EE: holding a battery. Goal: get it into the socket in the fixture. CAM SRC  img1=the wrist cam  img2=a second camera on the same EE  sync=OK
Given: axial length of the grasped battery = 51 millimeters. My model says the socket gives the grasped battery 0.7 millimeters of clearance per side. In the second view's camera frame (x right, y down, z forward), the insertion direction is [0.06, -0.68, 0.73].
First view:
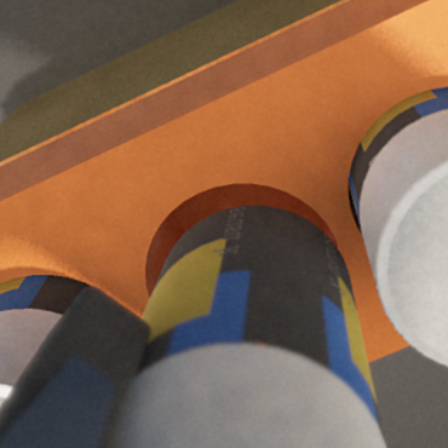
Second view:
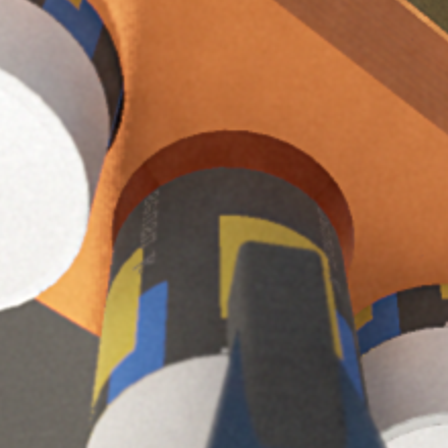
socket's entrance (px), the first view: (244, 275)
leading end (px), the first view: (255, 296)
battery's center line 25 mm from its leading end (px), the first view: (244, 411)
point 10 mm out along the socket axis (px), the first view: (240, 316)
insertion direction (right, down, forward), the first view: [-0.02, -0.25, 0.97]
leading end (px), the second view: (226, 274)
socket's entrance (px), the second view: (232, 243)
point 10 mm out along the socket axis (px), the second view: (227, 294)
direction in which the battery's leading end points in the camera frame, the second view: [0.00, -0.65, 0.76]
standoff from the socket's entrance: 3.1 mm
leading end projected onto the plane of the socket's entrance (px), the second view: (228, 259)
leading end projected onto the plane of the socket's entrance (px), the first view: (256, 284)
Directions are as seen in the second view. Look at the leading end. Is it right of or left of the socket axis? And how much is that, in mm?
left, 0.3 mm
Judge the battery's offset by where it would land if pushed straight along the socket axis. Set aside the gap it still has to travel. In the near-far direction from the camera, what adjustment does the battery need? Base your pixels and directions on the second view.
Move it nearer the camera.
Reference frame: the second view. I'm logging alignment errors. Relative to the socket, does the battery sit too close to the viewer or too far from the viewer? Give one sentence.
It sits too far from the viewer.
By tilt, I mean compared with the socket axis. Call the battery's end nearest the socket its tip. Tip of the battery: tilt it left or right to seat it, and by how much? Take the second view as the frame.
Right by 3°
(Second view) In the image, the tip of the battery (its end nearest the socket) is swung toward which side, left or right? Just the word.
left
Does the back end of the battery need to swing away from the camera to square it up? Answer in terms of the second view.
Yes
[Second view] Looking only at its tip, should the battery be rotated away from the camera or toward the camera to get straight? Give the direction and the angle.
Toward the camera, 3°
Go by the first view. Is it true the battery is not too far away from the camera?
No
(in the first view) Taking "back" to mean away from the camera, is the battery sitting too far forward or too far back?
too far back
